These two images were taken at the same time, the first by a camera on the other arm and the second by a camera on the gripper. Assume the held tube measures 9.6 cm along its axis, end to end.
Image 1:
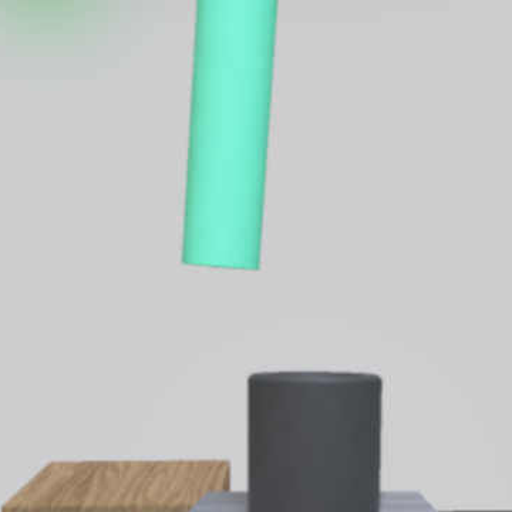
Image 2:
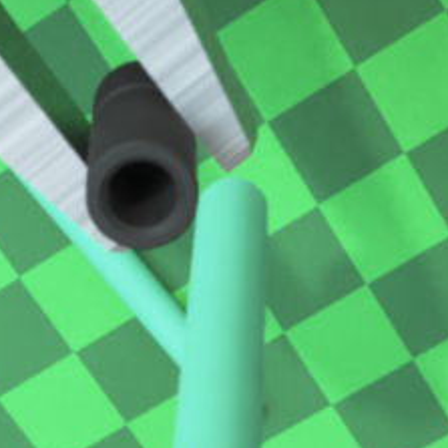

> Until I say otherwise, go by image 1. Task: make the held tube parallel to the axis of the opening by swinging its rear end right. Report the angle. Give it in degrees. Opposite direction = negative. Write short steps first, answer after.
Tip at (220, 266)
20 mm back along its center line: (234, 54)
If it were straight, that would be at (219, 54)
The difference has a component of 14.2 px right
At about 10.46 px/mm, that's 14.2 / 10.46 = 1.4 mm
Its rear end leans asin(1.4 / 20) = 4° that way, so its tip points left
Answer: -4

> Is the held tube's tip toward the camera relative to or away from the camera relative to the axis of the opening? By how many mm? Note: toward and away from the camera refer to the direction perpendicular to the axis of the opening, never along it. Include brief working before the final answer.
Image 1: tip at (220, 266), opening at (315, 374)
Image 2: tip at (233, 210), opening at (142, 197)
Let g be the gap along the axis, d the offset away from image 1's camera, and s the offset to the right in image 1
s ≈ -9.2 mm
In image 1 it looks 10.4 mm out along the axis: 1.0 g + 0.05 d = 10.4
In image 2 it looks 9.9 mm across the axis (right is positive): 0.67 d - 0.74 s = 9.9
Solving: g = 10.2 mm, d = 4.6 mm
Answer: Away, 4.6 mm

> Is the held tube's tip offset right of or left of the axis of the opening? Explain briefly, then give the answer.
Tip at (220, 266), opening at (315, 374)
Gap along the axis ≈ 10.2 mm
Pushed straight in, it lands at (220, 371)
Its miss has a component of 94.2 px left
Scale that way ≈ 10.19 px/mm
Offset = 94.2 / 10.19 = 9.2 mm
Answer: Left
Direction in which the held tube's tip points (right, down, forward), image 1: [-0.08, 0.98, 0.17]
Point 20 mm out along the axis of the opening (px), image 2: (140, 271)
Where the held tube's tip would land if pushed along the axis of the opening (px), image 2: (229, 175)

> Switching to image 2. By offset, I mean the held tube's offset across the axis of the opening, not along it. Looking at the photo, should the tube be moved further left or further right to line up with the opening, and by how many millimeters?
Further left, 10.0 mm
